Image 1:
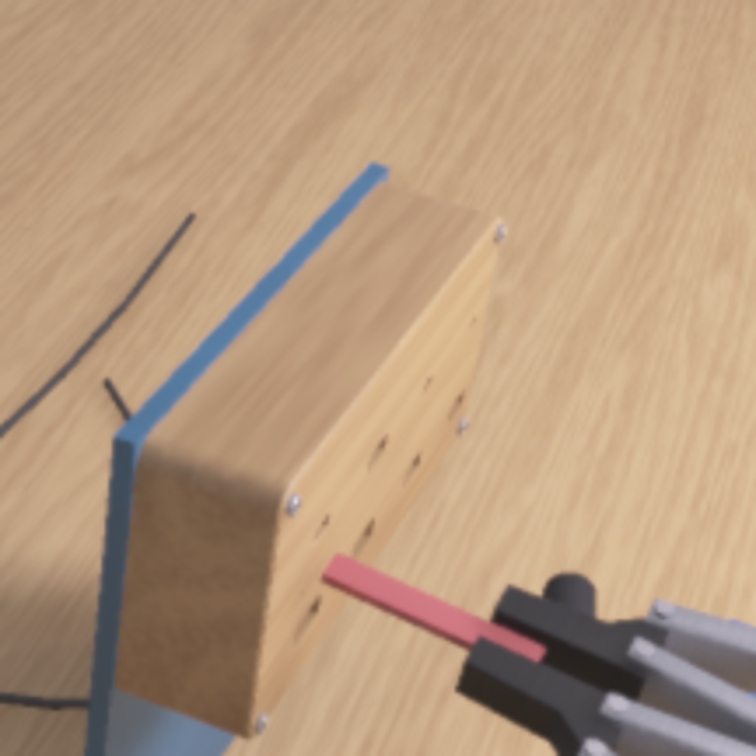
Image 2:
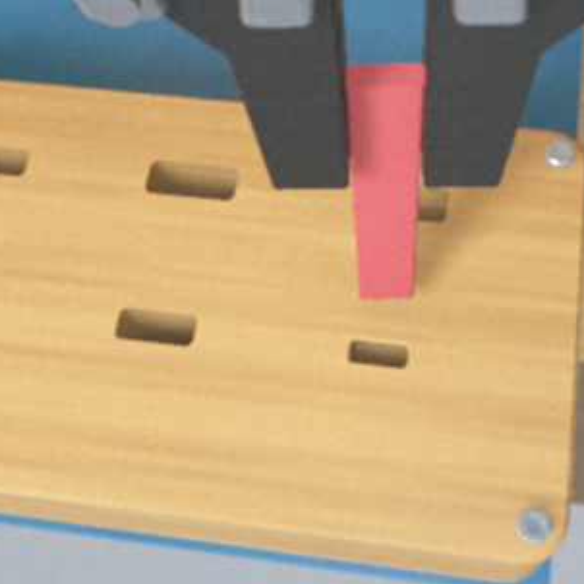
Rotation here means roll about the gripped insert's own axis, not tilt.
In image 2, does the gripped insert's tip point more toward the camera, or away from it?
Away

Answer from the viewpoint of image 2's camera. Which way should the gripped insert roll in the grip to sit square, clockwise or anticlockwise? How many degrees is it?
0 degrees

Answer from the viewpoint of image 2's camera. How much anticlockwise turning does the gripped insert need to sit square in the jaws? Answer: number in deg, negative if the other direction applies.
0
